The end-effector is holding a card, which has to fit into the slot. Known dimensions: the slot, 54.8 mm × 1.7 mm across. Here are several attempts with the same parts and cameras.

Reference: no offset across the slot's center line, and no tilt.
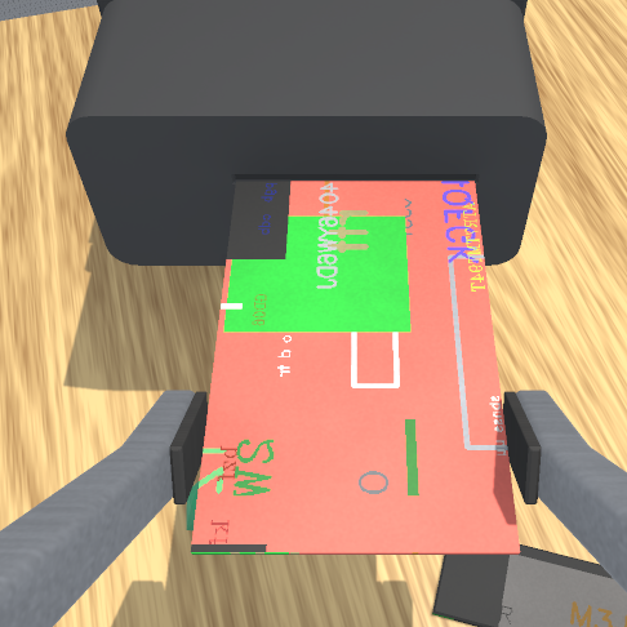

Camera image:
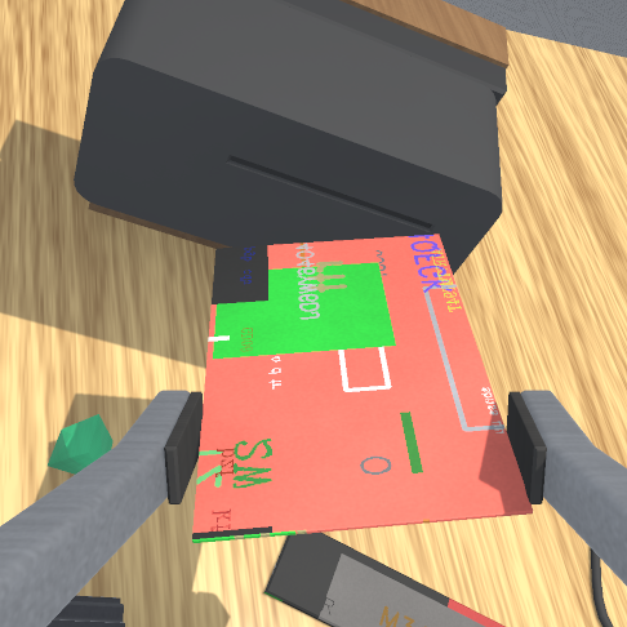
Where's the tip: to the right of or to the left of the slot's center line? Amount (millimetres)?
0 mm
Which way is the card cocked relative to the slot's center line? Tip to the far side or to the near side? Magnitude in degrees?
16° to the far side
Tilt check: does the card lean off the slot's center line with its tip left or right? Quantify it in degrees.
7° left
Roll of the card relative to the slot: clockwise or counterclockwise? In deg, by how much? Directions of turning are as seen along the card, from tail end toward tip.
23° counterclockwise
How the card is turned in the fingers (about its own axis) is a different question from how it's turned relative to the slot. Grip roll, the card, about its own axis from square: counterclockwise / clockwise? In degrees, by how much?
1° counterclockwise
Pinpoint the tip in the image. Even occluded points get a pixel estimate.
(328, 242)
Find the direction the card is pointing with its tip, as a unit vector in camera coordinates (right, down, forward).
[-0.09, -0.59, 0.80]

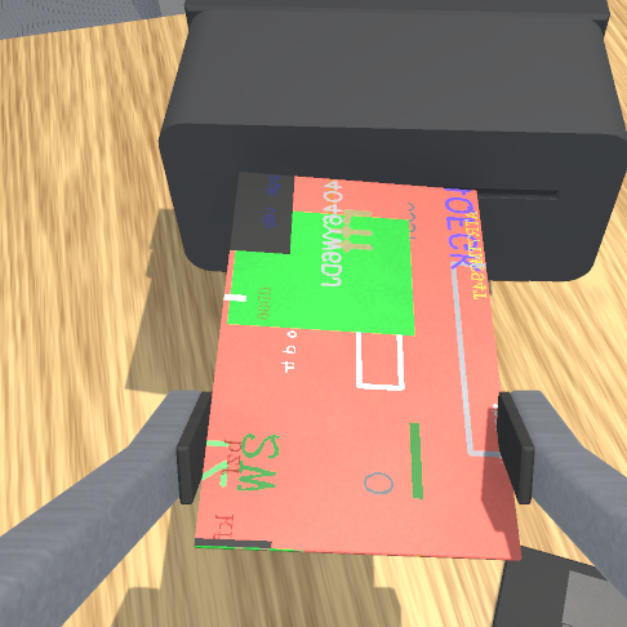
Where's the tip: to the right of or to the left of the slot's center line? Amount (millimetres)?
18 mm left
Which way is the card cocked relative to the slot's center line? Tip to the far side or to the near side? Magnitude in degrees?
1° to the near side
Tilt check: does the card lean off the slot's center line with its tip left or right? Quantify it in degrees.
2° left
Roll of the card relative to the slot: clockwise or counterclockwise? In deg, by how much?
6° clockwise
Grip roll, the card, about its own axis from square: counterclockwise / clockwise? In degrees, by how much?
6° clockwise
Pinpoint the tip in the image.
(359, 182)
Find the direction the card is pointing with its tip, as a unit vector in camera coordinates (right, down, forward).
[0.00, -0.80, 0.59]

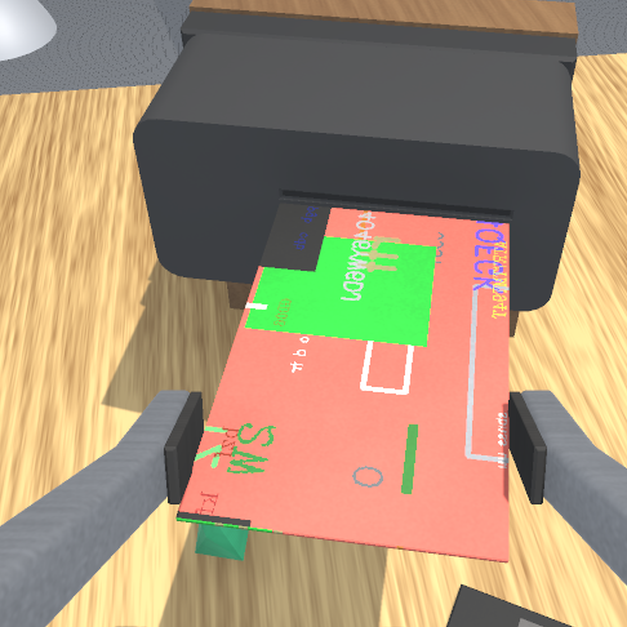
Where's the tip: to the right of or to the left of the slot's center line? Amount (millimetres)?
0 mm
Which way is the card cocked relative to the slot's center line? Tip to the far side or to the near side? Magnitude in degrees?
0°
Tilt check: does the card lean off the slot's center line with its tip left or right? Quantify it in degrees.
0°
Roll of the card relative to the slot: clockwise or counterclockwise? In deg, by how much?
0°
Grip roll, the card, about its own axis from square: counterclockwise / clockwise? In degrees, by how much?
1° clockwise
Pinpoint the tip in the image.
(393, 214)
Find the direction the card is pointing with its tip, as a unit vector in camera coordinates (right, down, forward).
[0.13, -0.69, 0.71]

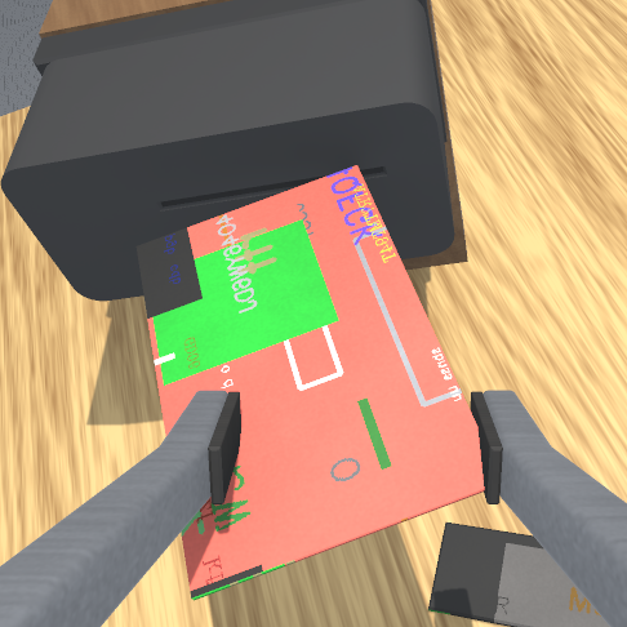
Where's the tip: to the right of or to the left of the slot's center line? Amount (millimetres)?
5 mm left
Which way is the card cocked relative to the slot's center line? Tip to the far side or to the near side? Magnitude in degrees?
6° to the far side
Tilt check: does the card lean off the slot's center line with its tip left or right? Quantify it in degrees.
15° left
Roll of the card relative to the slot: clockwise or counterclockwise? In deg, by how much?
1° counterclockwise
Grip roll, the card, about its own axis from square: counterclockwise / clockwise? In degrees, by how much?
13° counterclockwise
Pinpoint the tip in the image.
(247, 206)
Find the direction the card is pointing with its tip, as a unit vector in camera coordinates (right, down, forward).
[-0.28, -0.72, 0.64]

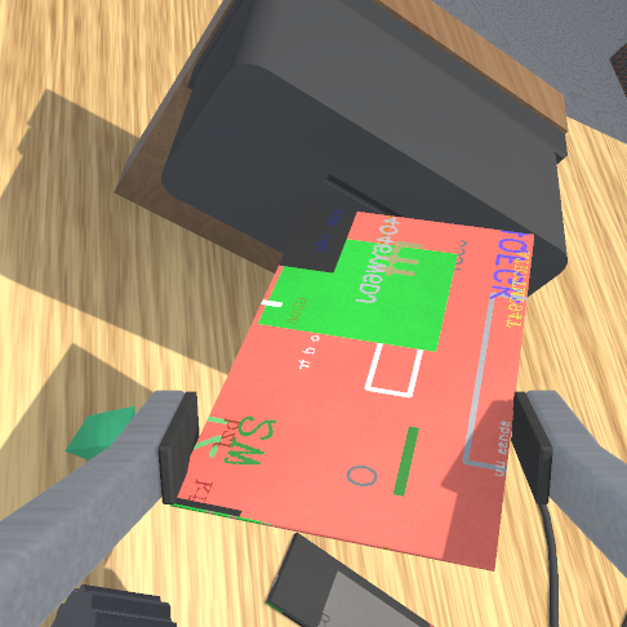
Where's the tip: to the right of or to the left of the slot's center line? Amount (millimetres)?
1 mm right
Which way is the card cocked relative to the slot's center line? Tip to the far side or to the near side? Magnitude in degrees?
6° to the far side
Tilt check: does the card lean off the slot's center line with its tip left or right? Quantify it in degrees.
8° right
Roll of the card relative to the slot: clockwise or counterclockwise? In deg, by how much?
36° counterclockwise
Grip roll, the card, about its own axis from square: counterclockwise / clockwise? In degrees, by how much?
1° counterclockwise
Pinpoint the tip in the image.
(418, 220)
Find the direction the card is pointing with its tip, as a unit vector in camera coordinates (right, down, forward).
[0.23, -0.67, 0.71]

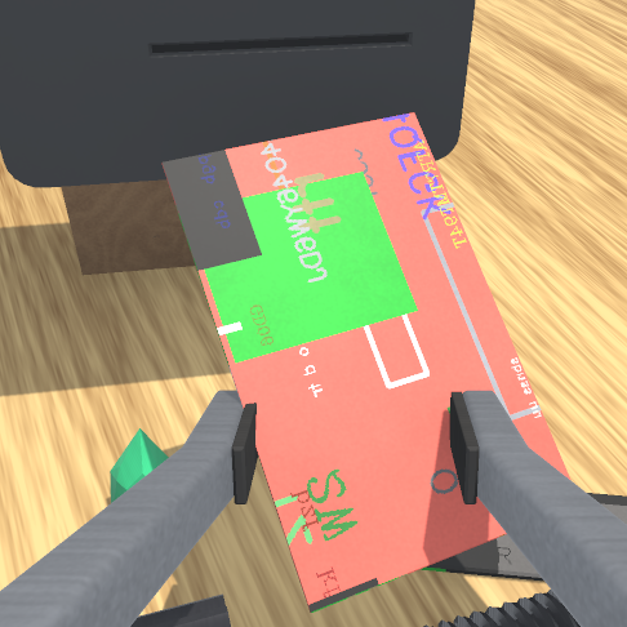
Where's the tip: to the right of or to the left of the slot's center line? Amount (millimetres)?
2 mm left
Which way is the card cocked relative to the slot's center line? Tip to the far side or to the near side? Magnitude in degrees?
34° to the near side
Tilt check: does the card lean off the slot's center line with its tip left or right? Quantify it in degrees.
6° left
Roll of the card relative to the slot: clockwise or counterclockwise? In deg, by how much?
4° clockwise
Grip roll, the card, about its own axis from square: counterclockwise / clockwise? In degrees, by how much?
14° clockwise
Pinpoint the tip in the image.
(294, 136)
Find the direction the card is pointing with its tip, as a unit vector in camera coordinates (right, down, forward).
[-0.34, -0.91, 0.25]

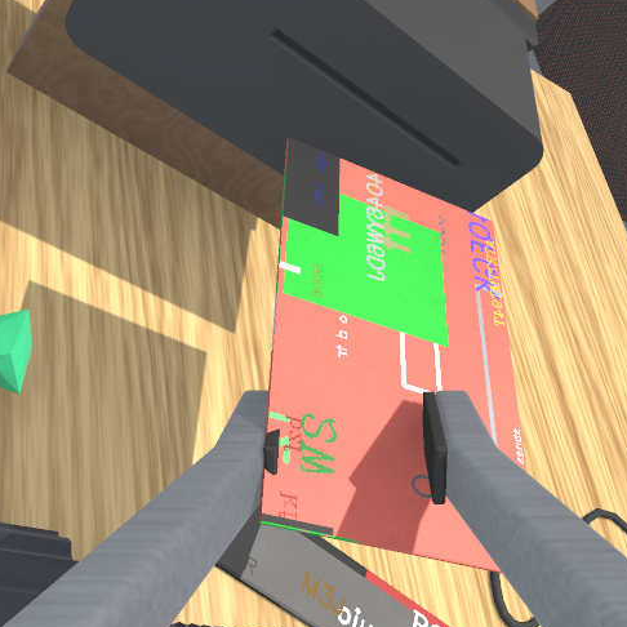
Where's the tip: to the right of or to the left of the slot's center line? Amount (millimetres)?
5 mm right
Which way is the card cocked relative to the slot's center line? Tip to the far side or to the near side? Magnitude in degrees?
2° to the near side
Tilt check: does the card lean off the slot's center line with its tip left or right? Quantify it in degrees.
2° left
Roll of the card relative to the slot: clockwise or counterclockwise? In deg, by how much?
11° counterclockwise
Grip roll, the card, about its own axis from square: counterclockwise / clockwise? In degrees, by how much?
29° clockwise
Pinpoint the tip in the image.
(395, 182)
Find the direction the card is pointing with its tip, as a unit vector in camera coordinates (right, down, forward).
[0.00, -0.80, 0.59]
